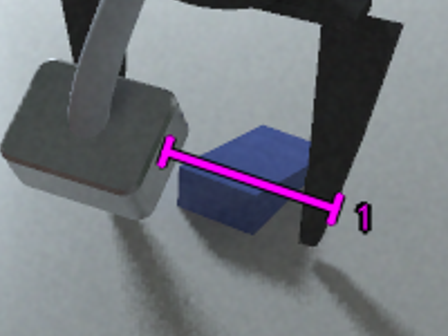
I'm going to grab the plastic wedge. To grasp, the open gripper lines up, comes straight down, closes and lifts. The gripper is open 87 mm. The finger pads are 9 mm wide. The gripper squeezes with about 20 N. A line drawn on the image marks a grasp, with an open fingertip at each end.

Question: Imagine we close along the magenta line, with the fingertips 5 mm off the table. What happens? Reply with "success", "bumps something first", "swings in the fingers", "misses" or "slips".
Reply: success
